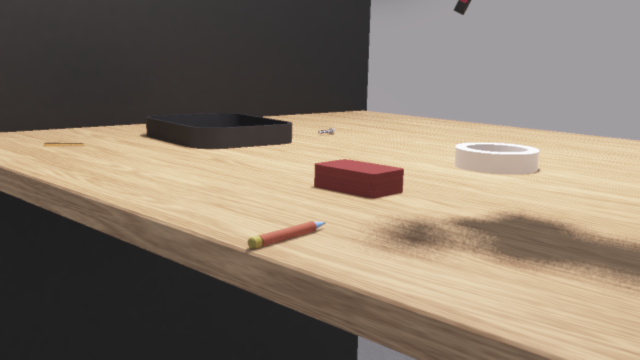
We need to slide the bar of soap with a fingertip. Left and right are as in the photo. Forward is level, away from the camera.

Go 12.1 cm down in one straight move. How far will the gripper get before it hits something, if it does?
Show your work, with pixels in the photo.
Path of the gripper's tip: (458, 12) to (450, 149)
Height above the table: 17.4 cm to 5.2 cm
Nothing is in the way.
Answer: All the way
